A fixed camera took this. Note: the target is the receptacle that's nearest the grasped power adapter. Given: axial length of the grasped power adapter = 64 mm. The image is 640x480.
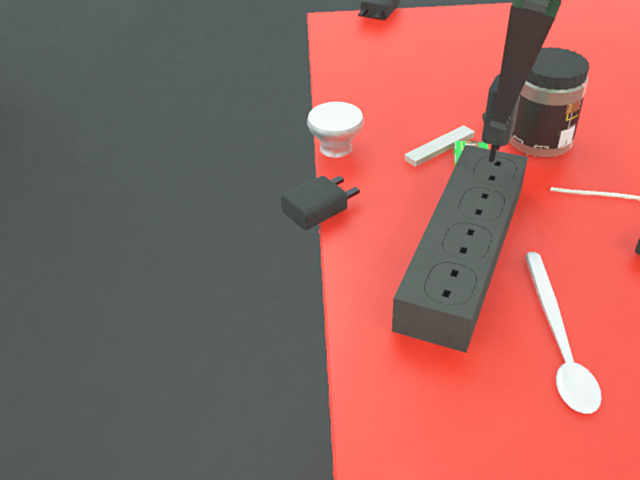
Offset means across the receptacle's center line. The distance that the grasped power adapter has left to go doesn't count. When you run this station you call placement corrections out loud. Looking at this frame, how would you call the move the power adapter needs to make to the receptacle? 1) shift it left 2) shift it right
2
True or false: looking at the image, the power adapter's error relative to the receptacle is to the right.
False
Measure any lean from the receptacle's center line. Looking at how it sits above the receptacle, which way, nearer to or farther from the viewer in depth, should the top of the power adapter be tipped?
Toward the viewer
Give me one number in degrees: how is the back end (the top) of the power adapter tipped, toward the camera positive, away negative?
-6°
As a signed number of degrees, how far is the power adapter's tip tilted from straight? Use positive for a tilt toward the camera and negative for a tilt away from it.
+6°
